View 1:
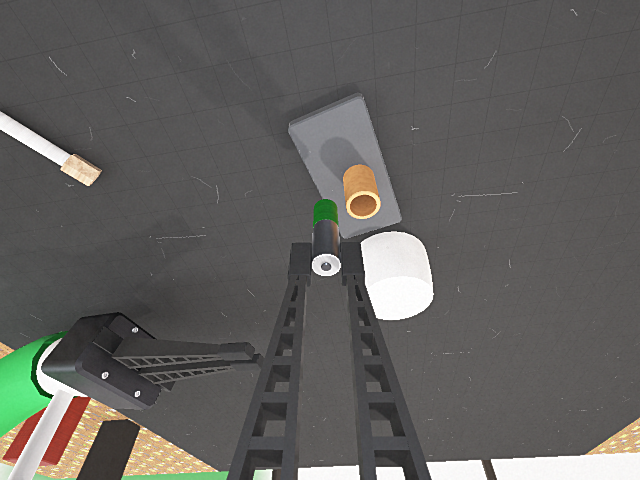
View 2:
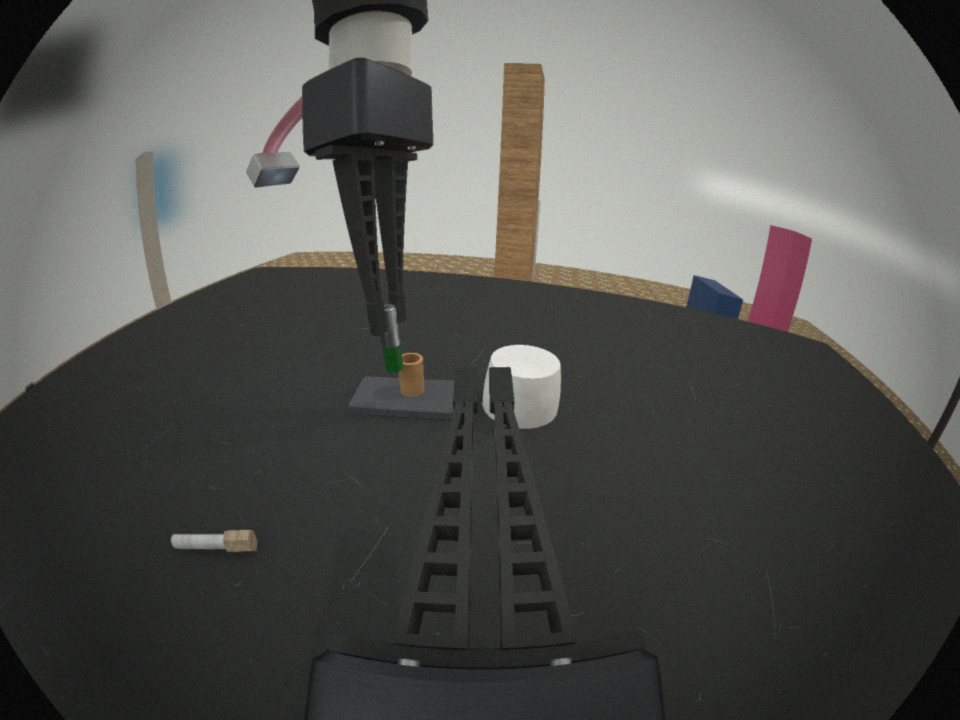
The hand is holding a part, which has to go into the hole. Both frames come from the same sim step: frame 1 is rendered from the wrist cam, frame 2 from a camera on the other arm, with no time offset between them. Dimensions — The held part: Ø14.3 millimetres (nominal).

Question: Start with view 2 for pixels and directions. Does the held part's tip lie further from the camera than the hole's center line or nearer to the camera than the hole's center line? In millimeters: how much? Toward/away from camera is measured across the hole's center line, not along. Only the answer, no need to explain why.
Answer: Nearer, 19 mm

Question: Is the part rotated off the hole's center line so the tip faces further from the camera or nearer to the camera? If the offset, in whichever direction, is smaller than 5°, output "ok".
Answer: ok

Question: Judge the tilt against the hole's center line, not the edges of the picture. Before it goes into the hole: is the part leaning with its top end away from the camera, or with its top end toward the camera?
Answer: away

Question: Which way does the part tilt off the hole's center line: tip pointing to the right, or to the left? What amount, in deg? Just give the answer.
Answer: Right, 4°

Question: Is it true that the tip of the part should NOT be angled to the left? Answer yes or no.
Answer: no
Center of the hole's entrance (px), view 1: (363, 205)
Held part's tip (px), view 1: (325, 208)
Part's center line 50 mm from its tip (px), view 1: (326, 265)
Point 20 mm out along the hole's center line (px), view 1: (366, 227)
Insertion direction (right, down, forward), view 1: [0.00, -0.68, 0.73]
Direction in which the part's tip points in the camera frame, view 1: [0.01, -0.63, 0.78]
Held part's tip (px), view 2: (394, 369)
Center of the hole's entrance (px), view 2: (410, 358)
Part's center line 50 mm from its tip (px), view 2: (385, 307)
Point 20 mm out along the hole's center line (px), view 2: (408, 336)
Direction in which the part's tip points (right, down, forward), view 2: [0.03, 0.88, 0.47]
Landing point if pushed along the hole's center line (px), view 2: (394, 370)
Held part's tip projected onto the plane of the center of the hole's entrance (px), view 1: (325, 207)
